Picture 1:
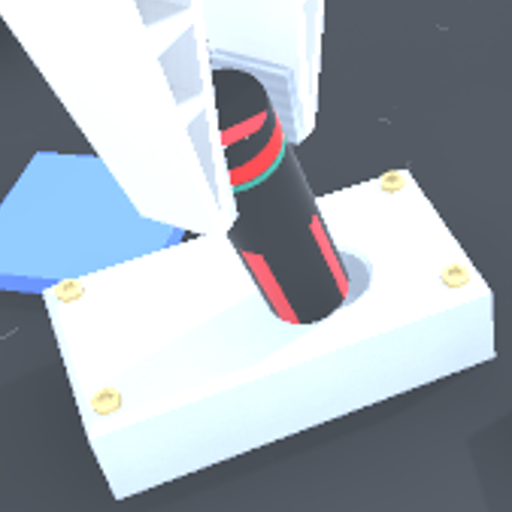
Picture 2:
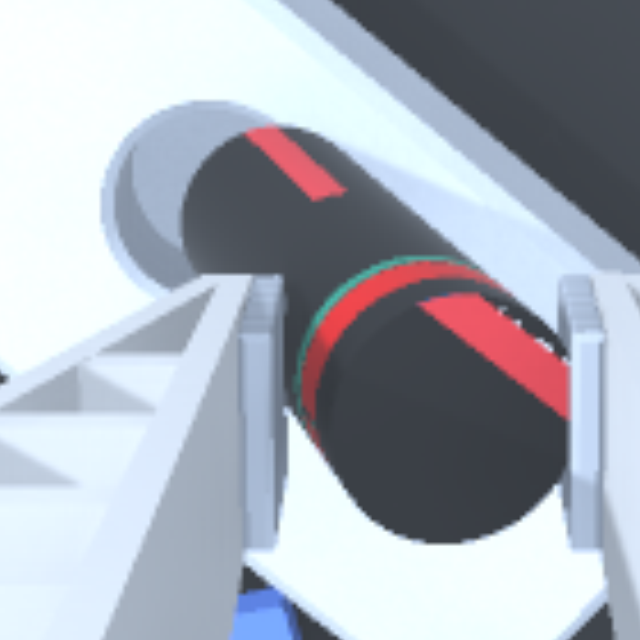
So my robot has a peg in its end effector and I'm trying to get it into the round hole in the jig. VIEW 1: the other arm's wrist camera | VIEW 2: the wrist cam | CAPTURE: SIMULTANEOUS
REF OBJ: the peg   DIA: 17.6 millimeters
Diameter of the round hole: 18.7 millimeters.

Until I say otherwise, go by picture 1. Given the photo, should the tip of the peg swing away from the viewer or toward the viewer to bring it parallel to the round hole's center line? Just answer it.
Toward

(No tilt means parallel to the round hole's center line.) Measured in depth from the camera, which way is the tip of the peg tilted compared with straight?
Away from the camera
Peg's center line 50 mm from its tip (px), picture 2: [429, 389]
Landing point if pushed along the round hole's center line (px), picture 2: [277, 212]
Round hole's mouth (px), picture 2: [211, 209]
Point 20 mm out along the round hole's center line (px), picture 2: [189, 272]
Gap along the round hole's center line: 3 mm

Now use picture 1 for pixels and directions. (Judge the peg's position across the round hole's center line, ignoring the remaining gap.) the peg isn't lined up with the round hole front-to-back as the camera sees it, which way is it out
forward, toward the camera
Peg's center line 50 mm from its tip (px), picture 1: [228, 136]
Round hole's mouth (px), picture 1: [324, 276]

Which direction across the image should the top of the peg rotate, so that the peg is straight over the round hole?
Right

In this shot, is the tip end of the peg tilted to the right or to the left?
It's tilted to the right.
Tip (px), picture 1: [307, 286]
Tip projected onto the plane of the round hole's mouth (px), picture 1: [308, 295]
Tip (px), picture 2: [275, 219]

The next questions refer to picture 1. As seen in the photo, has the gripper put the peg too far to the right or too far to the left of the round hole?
It has put it too far to the left.

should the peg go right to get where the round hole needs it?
yes
